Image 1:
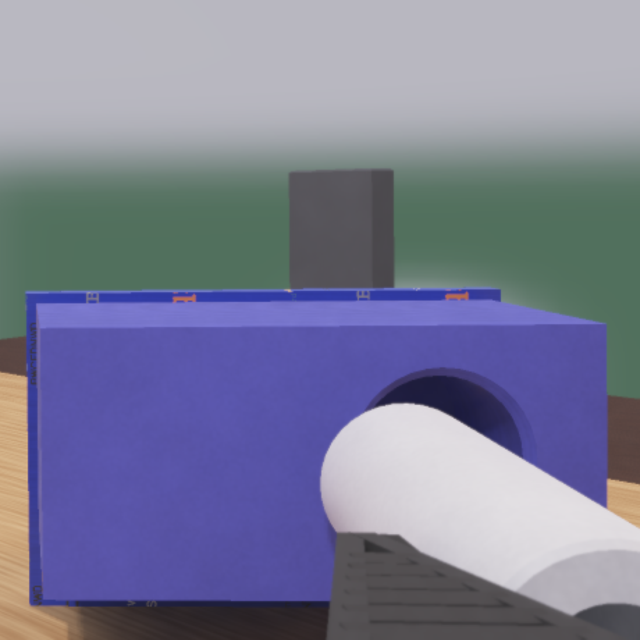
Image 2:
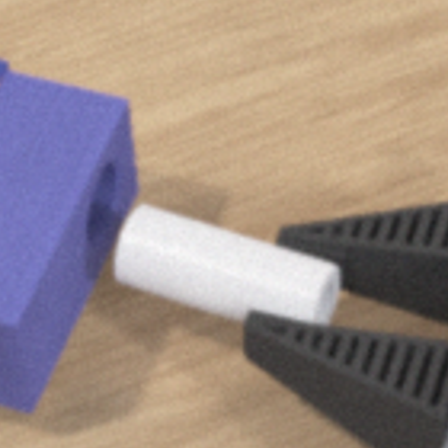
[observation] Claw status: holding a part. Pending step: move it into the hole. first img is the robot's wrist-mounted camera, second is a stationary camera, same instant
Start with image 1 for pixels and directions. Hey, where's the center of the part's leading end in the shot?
[405, 486]

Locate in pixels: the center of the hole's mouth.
[443, 459]

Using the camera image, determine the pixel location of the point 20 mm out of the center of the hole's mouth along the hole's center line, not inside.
[505, 496]

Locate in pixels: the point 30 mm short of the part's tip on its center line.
[486, 559]

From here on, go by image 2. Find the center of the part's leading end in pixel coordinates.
[132, 243]

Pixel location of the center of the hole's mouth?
[104, 205]

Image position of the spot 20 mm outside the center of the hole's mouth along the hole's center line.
[169, 221]

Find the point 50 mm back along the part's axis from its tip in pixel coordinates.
[294, 295]

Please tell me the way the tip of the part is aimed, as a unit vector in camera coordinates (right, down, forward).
[-0.90, -0.27, 0.33]

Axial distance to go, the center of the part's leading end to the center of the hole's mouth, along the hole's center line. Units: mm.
12.6 mm

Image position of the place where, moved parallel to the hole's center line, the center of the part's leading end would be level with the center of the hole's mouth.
[91, 233]

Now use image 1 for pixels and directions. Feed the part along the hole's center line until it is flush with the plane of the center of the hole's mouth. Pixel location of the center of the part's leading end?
[374, 463]

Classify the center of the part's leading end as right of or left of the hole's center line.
left

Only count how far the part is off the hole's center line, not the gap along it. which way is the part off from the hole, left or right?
left

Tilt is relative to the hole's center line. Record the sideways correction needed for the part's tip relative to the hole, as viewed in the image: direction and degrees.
Left, 4.0°

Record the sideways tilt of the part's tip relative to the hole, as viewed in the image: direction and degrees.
Right, 4.0°

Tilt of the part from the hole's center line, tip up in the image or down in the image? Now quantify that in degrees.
down, 0.1°

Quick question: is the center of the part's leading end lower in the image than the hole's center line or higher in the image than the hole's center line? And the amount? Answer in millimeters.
lower, 0.7 mm

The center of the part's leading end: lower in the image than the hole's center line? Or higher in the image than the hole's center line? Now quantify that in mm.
lower, 0.7 mm

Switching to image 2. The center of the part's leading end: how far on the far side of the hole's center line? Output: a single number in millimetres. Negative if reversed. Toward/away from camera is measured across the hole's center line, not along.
-5.5

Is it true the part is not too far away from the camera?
Yes

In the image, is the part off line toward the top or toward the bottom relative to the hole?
Toward the bottom

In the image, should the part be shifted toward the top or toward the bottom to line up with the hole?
Toward the top

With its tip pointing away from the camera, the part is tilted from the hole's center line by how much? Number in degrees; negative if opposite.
2.5

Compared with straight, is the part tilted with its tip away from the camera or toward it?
It's tilted with its tip away from the camera.
